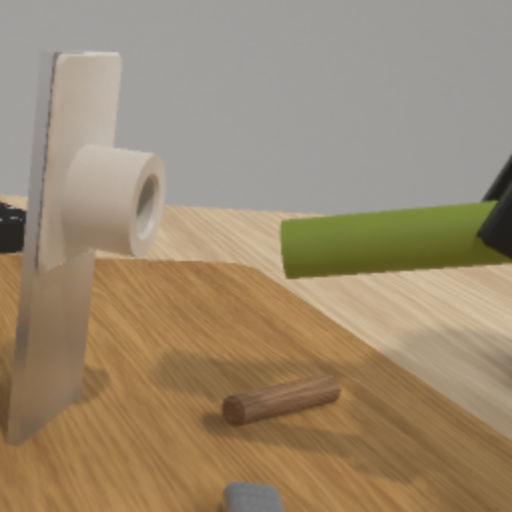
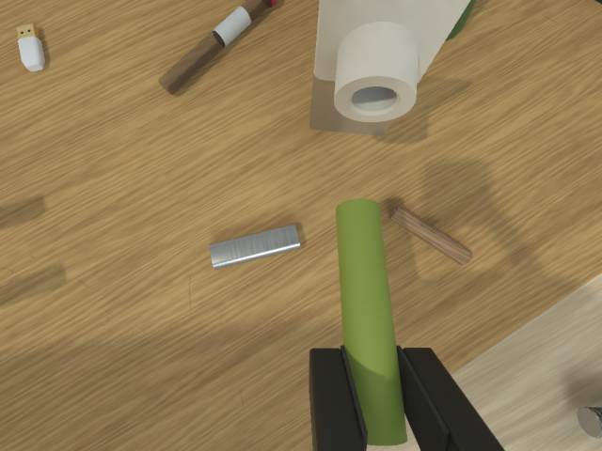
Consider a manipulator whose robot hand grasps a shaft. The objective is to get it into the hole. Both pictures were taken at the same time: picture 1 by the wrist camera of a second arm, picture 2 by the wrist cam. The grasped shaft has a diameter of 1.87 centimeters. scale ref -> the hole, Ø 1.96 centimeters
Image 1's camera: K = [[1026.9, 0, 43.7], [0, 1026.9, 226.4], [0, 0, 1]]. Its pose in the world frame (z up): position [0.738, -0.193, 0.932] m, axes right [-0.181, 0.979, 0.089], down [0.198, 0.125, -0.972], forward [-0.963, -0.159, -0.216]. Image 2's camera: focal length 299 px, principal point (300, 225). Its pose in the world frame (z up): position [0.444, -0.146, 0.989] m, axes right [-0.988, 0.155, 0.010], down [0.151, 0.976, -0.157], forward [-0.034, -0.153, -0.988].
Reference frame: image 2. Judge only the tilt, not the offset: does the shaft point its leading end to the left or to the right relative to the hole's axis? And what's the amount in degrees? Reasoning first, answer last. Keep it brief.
Leading end at (357, 208)
50 mm back along its center line: (367, 330)
If it were straight, that would be at (349, 327)
The difference has a component of 18.6 px to the right
At about 2.63 px/mm, that's 18.6 / 2.63 = 7.1 mm
Its back end leans asin(7.1 / 50) = 8° that way, so its leading end points to the left
Answer: Left, 8°
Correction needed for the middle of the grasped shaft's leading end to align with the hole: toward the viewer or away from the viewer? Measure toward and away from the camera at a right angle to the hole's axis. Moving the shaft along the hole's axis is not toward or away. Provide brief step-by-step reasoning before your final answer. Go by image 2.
Image 2: leading end at (357, 208), hole at (373, 102)
Image 1: leading end at (285, 249), hole at (148, 206)
Let g be the gap along the axis, d the offset away from image 2's camera, and s the offset to the right in image 2
s ≈ -4.1 mm
In image 2 it looks 42.7 mm out along the axis: 0.85 g + 0.53 d + 0.01 s = 42.7
In image 1 it looks 6.1 mm across the axis (down is positive): 0.92 d - 0.38 s = 6.1
Solving: g = 47.2 mm, d = 4.9 mm
Answer: Toward
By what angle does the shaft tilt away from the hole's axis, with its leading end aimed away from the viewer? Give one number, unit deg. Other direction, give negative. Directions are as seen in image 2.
13
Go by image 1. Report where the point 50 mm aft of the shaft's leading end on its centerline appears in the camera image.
(455, 236)
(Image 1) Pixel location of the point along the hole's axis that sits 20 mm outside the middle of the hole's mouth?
(205, 216)
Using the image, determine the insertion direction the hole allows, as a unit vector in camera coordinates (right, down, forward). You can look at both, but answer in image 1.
[-0.90, -0.17, 0.39]
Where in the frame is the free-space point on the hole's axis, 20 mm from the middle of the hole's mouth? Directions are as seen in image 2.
(371, 144)
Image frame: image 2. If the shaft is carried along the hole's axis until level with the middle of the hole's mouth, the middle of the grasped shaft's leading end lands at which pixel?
(363, 108)
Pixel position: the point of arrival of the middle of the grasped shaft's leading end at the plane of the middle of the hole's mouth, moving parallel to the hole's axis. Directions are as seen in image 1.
(143, 224)
